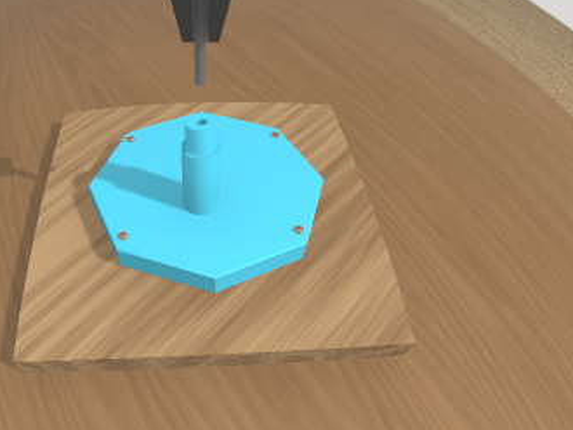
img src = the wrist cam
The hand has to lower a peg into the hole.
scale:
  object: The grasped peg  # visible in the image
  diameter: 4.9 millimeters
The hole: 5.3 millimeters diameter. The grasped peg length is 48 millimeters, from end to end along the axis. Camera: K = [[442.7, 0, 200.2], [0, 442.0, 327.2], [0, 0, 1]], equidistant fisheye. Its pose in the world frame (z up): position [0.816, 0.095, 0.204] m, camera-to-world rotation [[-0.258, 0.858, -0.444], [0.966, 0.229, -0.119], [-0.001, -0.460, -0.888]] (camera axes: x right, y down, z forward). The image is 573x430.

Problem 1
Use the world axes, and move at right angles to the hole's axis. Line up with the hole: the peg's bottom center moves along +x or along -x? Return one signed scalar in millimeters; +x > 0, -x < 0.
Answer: 0.0
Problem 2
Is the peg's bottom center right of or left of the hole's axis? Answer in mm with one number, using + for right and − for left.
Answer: 0.0
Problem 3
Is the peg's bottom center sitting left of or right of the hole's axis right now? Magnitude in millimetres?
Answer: 0.0 mm
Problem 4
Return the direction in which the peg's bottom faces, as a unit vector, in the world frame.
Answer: [0.00, 0.00, -1.00]
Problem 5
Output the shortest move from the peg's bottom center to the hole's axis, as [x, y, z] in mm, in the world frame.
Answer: [0.0, 0.0, 0.0]
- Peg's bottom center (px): (200, 83)
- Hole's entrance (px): (200, 121)
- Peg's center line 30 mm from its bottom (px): (200, 20)
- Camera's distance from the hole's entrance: 20.5 cm
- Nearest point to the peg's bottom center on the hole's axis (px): (200, 83)
